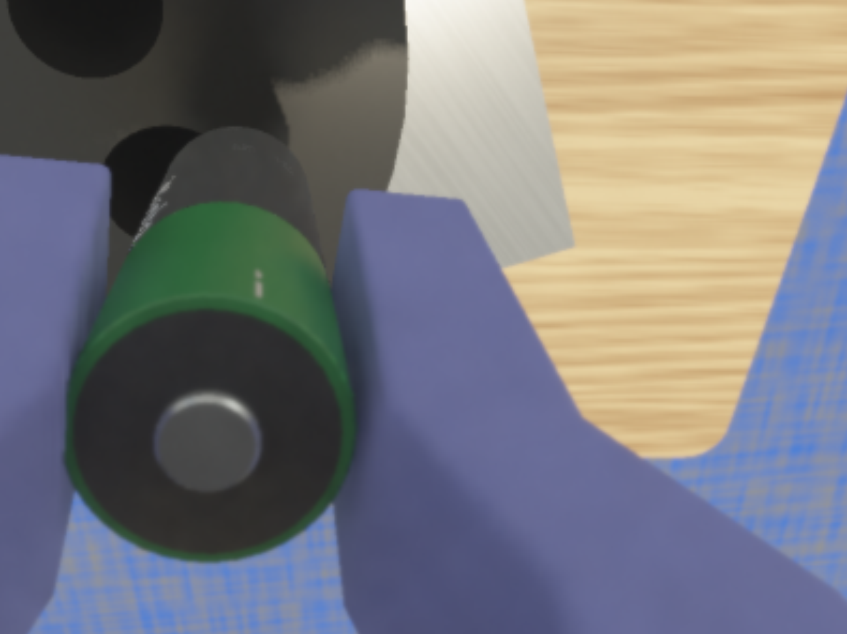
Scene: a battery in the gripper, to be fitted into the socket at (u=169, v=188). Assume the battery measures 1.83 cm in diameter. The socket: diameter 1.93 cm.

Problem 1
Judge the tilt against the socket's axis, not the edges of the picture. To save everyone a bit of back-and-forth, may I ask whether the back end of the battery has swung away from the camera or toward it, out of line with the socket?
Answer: Toward
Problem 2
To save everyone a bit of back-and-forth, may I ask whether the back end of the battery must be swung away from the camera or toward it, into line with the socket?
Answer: Away
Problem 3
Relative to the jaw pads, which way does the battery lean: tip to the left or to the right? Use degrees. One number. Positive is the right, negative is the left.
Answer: 3
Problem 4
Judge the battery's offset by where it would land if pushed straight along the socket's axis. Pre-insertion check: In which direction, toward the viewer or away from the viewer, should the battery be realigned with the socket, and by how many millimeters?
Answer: Away from the viewer, 7 mm
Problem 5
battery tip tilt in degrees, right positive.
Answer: 2
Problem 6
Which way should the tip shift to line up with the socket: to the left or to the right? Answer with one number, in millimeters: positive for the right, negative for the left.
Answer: -9
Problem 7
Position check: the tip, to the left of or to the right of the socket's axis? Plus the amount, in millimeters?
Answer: right, 9 mm
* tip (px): x=236, y=198
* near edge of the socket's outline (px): x=173, y=125
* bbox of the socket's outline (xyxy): [99, 125, 238, 247]
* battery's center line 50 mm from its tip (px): x=219, y=345
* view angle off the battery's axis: 13°
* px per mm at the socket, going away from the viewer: 6.3
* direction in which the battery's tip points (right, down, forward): [-0.05, -0.27, 0.96]
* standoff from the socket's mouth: 14 mm
